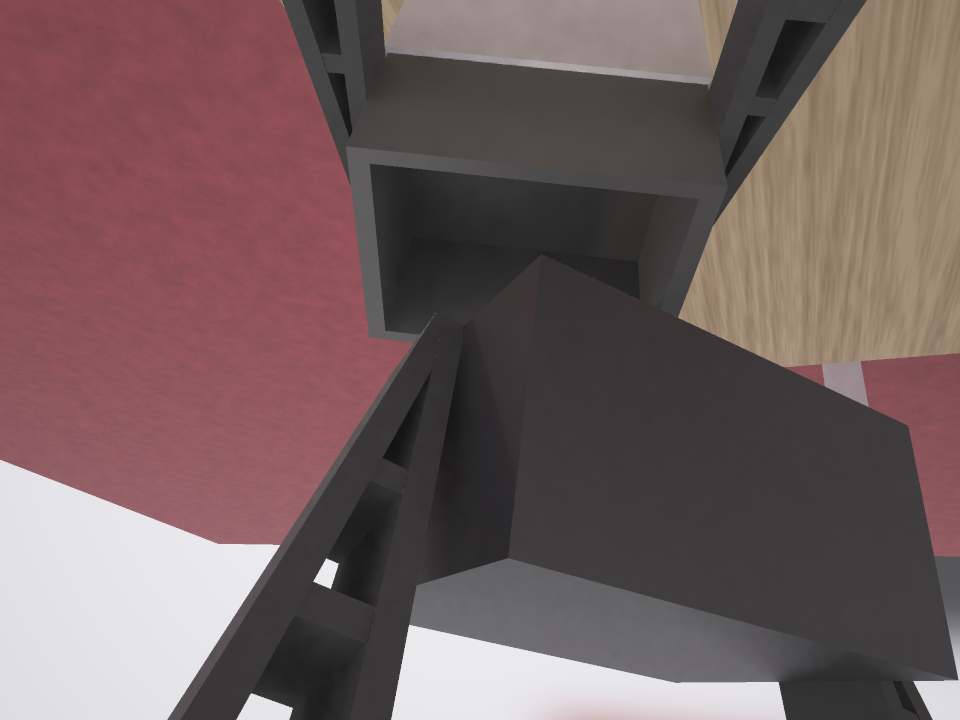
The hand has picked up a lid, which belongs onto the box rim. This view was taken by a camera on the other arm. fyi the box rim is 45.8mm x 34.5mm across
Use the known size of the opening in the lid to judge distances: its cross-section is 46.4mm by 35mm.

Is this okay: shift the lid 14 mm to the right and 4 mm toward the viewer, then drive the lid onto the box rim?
Not yet. That move goes the wrong way. Tilt the lid's rear end 11 degrees toward the viewer, pivoting on its leading end. Twist it 27 degrees anticlockwise, as seen from its rear end. Shift the lid 14 mm to the left and 4 mm toward the viewer. Then slide it straight on.
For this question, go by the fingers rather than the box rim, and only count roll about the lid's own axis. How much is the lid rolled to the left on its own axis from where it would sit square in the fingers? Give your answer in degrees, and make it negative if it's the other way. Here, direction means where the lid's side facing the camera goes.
-1
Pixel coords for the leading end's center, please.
[626, 409]
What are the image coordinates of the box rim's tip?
[521, 273]
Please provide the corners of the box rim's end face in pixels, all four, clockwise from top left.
[345, 146], [727, 187], [657, 371], [369, 337]
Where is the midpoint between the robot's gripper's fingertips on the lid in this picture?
[627, 459]
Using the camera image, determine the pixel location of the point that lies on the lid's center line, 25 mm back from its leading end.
[620, 627]
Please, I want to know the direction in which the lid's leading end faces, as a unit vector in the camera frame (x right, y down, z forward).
[0.13, -0.86, 0.49]
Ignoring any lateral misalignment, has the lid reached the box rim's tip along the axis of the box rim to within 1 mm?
no
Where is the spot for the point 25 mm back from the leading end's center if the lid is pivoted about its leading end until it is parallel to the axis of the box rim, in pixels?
[631, 615]
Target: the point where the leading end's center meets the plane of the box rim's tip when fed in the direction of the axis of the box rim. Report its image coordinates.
[623, 295]
